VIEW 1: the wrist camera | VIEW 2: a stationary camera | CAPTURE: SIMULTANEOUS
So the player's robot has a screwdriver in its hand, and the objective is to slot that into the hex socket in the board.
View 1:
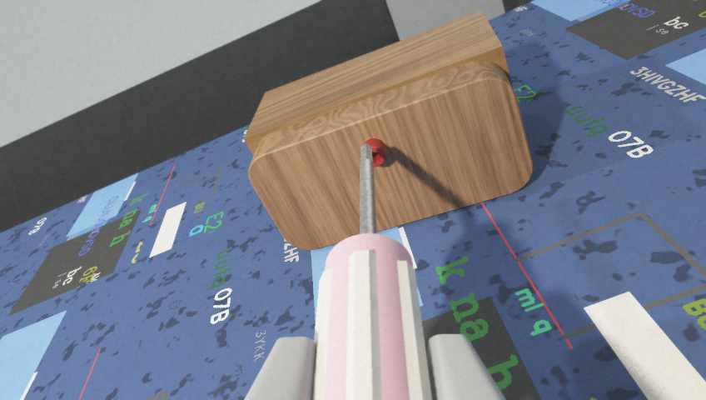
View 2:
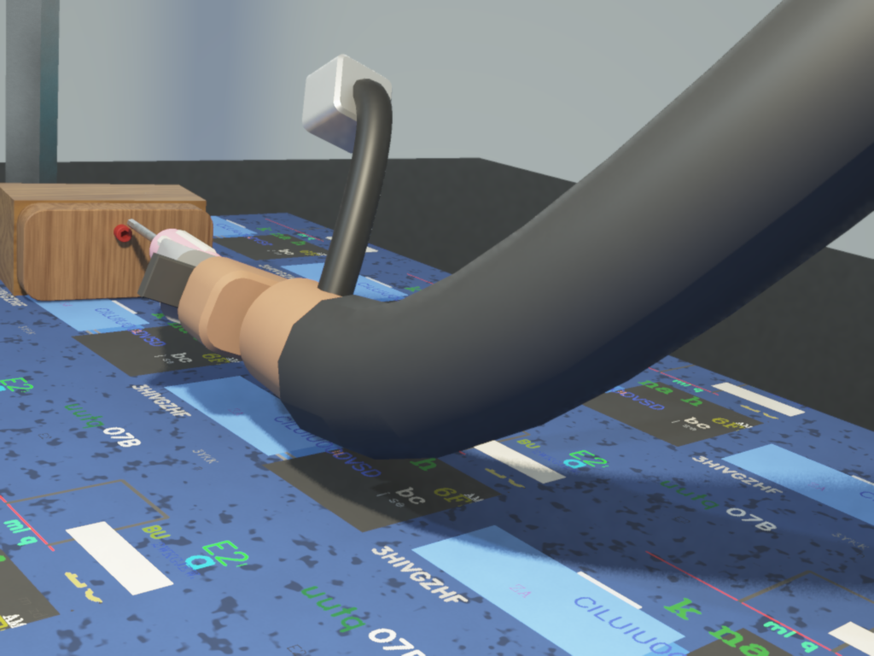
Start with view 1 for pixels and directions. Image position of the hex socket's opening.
(373, 157)

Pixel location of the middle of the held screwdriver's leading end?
(366, 149)

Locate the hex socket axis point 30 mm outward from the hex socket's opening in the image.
(372, 208)

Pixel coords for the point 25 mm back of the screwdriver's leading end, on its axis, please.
(367, 191)

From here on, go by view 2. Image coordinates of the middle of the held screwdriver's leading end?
(130, 222)

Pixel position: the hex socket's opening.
(124, 234)

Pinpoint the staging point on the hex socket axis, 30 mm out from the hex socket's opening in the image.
(142, 248)

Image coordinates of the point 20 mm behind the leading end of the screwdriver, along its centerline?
(143, 231)

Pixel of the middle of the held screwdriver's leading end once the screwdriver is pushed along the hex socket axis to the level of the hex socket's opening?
(126, 219)

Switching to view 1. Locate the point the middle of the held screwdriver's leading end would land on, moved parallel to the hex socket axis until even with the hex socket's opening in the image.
(366, 137)

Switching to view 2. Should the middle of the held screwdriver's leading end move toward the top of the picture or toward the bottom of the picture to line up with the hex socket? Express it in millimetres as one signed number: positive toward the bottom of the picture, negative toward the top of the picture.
7.9

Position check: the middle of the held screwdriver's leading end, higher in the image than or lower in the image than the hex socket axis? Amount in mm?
7.9 mm higher

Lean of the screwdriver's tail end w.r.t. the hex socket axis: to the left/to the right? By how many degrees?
2 degrees right

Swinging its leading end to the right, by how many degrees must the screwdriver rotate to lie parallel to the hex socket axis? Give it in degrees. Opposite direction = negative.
2

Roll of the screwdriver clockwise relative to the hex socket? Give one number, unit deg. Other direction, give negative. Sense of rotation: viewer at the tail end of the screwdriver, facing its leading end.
20

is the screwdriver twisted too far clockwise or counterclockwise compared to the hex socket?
clockwise

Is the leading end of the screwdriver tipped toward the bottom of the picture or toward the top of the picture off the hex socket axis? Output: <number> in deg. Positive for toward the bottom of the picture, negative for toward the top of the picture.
-1

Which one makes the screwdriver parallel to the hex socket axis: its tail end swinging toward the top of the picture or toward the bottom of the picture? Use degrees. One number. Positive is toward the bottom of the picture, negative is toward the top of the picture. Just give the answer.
-1

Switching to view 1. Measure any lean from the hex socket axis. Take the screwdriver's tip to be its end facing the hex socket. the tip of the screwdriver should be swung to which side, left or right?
right

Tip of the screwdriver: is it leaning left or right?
Left.
